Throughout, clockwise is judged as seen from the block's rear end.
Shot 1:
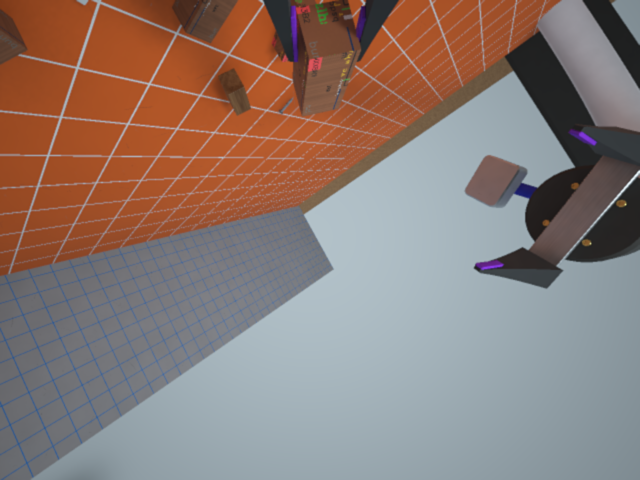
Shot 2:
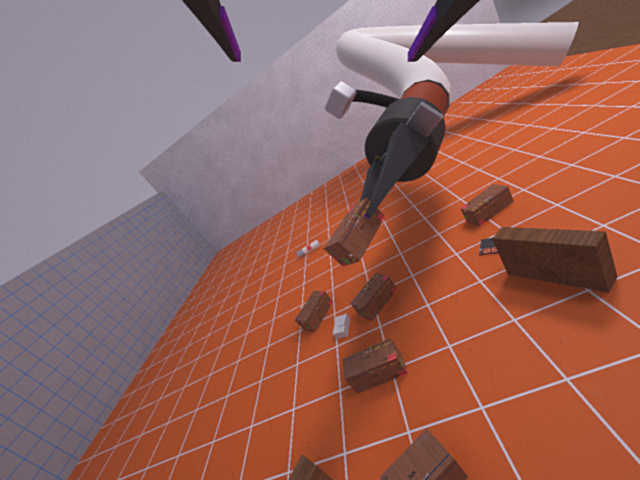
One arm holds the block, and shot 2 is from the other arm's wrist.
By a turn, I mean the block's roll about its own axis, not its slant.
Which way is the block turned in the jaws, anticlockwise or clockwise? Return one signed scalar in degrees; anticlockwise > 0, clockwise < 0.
15

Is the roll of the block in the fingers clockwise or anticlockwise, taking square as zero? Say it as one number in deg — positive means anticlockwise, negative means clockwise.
15
